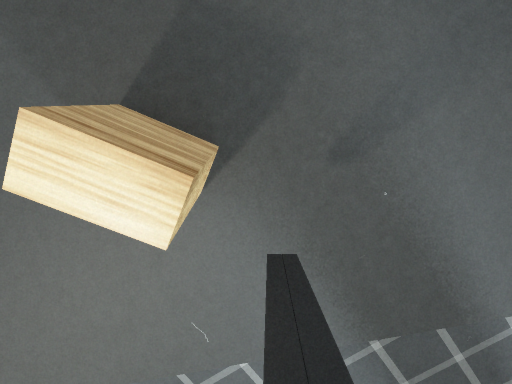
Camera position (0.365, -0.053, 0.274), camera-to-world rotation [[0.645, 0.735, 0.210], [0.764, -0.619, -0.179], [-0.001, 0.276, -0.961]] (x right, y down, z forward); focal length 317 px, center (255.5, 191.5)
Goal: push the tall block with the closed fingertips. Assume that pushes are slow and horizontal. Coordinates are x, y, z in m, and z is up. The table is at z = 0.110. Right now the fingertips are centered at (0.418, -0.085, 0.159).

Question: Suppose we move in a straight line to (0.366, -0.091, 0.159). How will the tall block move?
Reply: It slides, and turns counterclockwise by about 15° (seen from above).

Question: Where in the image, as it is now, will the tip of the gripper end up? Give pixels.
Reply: (182, 171)

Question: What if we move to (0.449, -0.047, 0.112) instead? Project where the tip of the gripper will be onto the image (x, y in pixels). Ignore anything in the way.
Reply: (364, 216)

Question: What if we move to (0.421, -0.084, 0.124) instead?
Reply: (281, 229)

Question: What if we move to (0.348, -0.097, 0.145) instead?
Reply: (147, 140)

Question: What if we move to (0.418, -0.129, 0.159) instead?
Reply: (201, 319)
